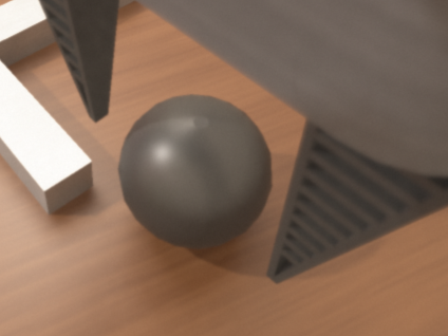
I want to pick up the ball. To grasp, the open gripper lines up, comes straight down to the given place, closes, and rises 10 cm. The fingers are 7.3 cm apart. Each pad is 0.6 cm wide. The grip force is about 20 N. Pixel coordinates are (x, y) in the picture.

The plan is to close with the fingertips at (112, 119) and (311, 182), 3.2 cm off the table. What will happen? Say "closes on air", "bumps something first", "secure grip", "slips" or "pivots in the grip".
secure grip
